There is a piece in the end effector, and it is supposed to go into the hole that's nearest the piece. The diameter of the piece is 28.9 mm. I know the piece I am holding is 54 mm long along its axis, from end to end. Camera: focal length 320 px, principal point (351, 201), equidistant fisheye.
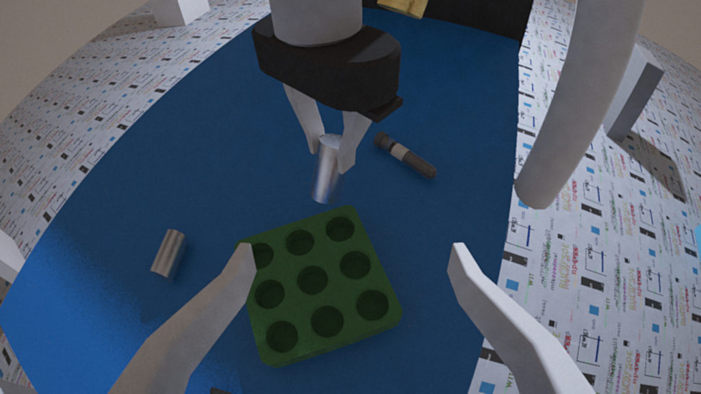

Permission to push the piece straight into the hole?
Not yet. Tilt the piece's back end 17 degrees left and 18 degrees to the near side, pivoting on its lower end. Shift the piece 9.2 mm right and 10.3 mm to the near side. Then guide it straight in.
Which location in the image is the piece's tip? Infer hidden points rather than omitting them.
(324, 194)
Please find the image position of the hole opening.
(339, 227)
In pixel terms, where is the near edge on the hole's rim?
(341, 240)
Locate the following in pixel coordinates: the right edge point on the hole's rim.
(354, 225)
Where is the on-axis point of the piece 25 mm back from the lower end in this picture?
(330, 170)
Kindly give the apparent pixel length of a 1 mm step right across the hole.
1.0
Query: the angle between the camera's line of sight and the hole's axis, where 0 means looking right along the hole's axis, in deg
31
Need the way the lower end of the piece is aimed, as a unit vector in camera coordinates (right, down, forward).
[-0.22, 0.80, 0.55]
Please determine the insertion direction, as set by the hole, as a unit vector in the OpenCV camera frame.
[0.03, 0.58, 0.82]
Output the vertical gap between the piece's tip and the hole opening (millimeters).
44.4
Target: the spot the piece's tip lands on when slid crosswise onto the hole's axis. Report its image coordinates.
(336, 202)
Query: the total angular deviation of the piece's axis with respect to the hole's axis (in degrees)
25
